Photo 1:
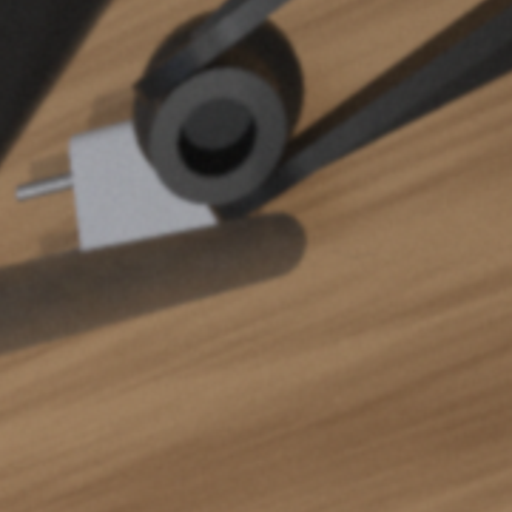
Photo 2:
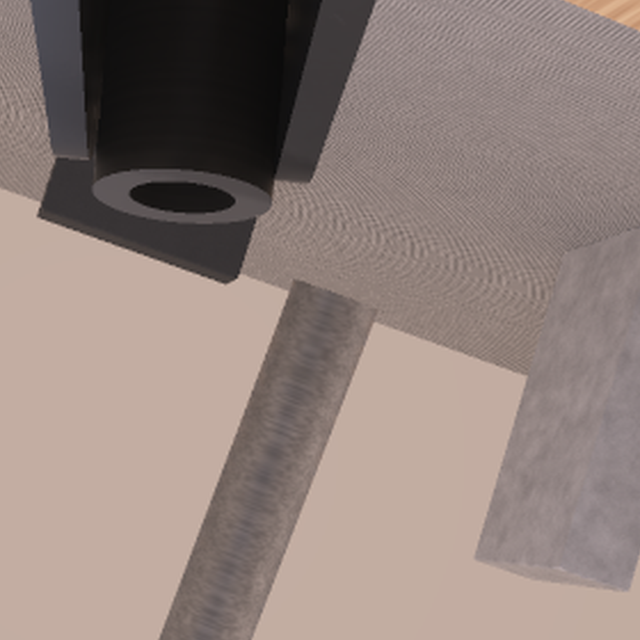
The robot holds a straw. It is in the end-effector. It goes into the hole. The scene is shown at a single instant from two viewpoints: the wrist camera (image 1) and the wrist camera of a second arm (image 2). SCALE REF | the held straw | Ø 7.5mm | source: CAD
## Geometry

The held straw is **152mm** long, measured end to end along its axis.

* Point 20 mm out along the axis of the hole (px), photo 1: [216, 158]
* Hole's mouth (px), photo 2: [182, 197]
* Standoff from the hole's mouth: 7.0 mm
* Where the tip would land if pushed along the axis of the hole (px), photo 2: [342, 213]
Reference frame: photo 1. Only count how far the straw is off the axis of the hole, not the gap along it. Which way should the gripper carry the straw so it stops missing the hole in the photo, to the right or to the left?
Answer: It should carry it to the left.
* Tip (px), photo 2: [336, 294]
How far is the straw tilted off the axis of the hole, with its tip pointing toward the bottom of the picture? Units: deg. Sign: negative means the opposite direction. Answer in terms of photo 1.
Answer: +3
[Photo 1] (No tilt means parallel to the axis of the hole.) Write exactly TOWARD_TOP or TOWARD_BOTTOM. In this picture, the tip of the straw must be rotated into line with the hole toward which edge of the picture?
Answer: TOWARD_TOP
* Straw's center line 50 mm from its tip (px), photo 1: [109, 285]
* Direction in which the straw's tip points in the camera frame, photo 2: [0.34, -0.93, -0.13]
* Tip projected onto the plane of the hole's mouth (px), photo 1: [272, 236]
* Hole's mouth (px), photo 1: [216, 138]
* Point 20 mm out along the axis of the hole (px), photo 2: [161, 432]
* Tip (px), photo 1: [273, 245]
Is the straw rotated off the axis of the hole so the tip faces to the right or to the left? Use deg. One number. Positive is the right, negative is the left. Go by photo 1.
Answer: +20
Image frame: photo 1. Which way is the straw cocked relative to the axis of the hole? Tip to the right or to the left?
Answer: Right
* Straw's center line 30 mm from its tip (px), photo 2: [211, 622]
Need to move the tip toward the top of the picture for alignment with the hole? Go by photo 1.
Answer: Yes
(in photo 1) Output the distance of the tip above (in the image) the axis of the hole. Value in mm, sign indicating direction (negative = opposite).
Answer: -10.8
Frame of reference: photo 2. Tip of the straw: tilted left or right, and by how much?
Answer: Right by 16°
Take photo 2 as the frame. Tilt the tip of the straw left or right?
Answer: Left
